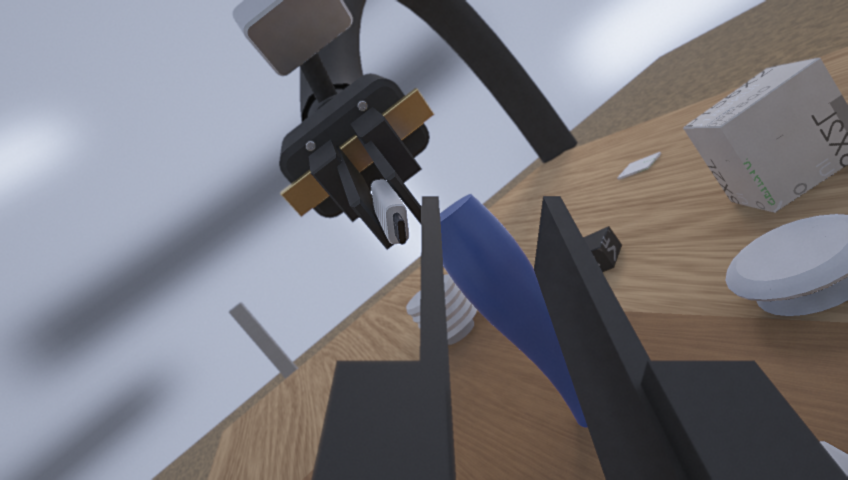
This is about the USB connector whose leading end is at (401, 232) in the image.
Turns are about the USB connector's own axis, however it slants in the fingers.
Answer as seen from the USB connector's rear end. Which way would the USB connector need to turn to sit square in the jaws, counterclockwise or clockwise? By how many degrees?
30° clockwise
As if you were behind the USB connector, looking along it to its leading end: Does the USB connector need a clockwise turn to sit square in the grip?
yes
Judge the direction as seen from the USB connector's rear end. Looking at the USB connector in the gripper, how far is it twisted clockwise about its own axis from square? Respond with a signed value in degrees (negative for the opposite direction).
-30
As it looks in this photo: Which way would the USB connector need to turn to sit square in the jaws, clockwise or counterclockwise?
counterclockwise
